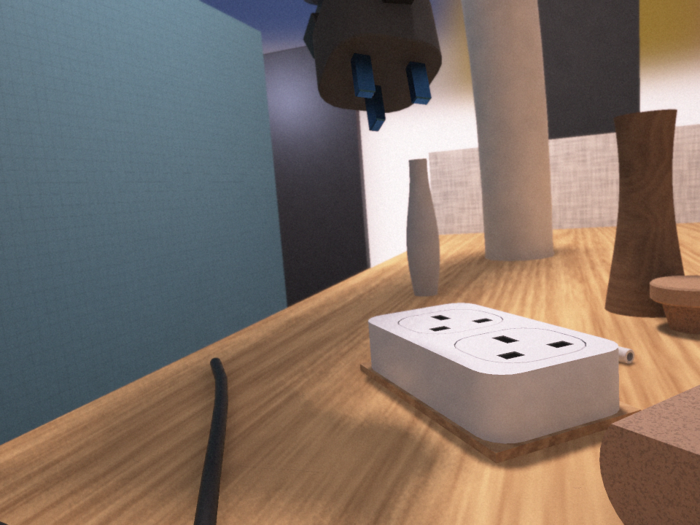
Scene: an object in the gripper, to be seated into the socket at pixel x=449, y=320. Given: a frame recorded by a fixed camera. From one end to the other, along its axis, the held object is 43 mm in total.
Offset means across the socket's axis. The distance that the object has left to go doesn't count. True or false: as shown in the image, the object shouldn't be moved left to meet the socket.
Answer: True

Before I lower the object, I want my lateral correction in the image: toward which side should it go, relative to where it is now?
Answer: The right.

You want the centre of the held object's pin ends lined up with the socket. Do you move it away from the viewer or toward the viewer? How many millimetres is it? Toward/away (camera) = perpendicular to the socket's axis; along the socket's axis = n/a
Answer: 34 mm away

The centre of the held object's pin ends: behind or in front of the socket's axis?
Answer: In front

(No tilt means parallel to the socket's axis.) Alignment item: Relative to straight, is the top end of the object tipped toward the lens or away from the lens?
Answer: The top end is tipped 27° away from the lens.

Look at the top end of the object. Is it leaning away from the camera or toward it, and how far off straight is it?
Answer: Away from the camera, 27 degrees

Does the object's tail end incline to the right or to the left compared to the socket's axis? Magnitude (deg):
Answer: 5° left

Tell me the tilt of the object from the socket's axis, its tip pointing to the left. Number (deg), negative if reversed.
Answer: -5
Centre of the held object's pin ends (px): [384, 114]
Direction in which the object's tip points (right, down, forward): [0.10, 0.93, -0.34]
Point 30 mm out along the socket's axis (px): [445, 255]
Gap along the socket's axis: 89 mm
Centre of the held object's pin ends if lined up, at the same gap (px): [438, 120]
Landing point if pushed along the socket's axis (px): [400, 343]
